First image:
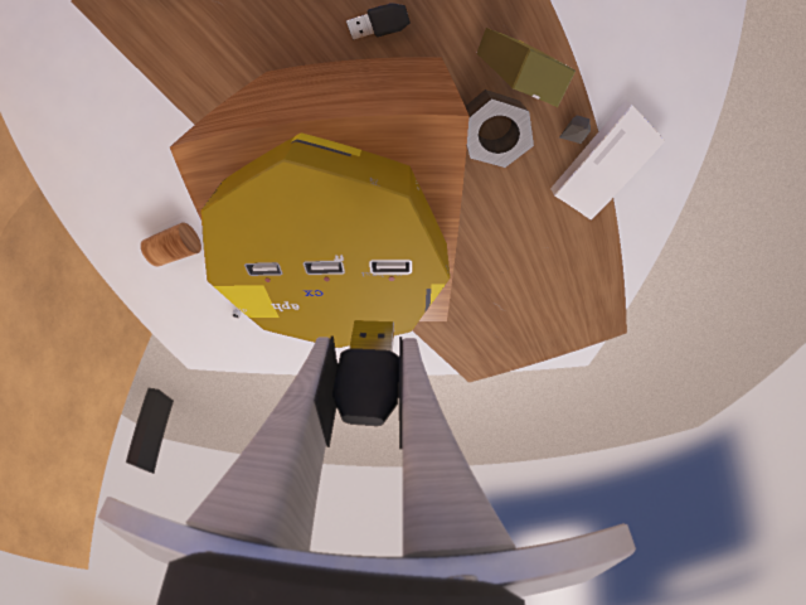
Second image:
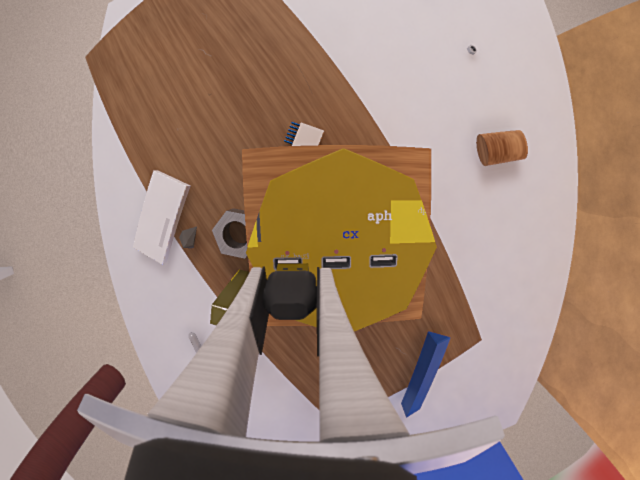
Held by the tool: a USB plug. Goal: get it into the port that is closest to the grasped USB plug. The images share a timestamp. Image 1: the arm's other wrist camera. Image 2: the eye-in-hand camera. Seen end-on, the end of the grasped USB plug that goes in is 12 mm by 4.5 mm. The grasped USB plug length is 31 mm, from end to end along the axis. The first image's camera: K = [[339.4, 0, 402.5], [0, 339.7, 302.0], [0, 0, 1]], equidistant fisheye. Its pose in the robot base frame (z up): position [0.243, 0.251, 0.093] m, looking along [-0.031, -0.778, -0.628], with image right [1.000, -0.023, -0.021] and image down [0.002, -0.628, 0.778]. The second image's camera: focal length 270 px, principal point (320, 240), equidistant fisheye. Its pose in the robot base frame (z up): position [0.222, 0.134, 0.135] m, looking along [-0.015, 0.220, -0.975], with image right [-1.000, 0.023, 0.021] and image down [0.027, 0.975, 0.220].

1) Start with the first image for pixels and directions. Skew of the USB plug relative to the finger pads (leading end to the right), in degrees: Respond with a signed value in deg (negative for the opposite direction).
+3
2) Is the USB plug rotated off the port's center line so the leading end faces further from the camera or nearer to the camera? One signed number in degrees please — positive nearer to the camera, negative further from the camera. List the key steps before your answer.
If it were straight, the USB plug would be seen about 55° from end-on
It's seen about 51° from end-on
Its tail end leans 55 - 51 = 4° nearer to the camera, so its leading end points further from the camera
Answer: -4
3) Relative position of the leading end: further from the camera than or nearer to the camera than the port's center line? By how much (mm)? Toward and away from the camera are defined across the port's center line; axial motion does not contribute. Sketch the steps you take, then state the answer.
The first image: leading end at (374, 325), port at (390, 267)
The second image: leading end at (293, 268), port at (287, 263)
Let g be the gap along the axis, d the offset away from the first image's camera, and s the offset to the right in the first image
s ≈ -3.7 mm
In the first image it looks 17.7 mm out along the axis: 0.71 g + 0.7 d + 0.02 s = 17.7
In the second image it looks 1.1 mm out along the axis: 0.32 g - 0.92 d + 0.21 s = 1.1
Solving: g = 20.1 mm, d = 5.0 mm
Answer: 5.0 mm further
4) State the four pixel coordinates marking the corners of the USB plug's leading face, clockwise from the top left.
(354, 319), (394, 321), (394, 330), (355, 329)
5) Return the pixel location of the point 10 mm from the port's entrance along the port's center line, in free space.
(389, 290)
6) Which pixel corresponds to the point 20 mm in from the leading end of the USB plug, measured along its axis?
(367, 382)
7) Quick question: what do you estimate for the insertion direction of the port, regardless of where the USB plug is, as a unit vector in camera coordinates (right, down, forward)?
[0.02, -0.78, 0.63]
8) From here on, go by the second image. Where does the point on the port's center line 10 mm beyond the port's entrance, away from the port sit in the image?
(285, 270)
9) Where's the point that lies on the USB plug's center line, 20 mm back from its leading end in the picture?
(290, 292)
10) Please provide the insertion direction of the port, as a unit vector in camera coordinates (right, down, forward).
[-0.02, -0.22, 0.98]
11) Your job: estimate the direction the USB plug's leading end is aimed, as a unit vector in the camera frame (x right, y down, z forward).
[-0.05, -0.30, 0.95]
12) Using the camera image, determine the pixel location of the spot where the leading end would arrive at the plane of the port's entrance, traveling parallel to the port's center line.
(296, 254)
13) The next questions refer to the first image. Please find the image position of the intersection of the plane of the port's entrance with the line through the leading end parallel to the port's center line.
(378, 276)
